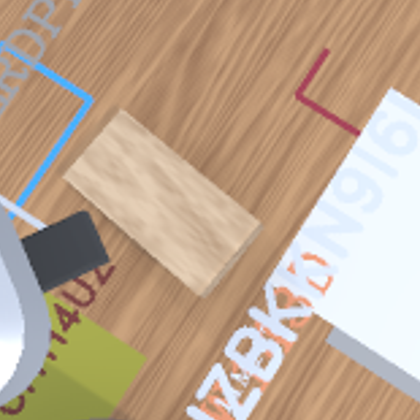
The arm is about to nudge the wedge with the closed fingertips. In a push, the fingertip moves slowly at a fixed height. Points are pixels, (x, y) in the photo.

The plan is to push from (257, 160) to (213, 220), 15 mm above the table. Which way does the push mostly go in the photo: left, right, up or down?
down

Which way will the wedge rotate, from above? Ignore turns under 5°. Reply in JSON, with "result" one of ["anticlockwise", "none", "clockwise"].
{"result": "clockwise"}
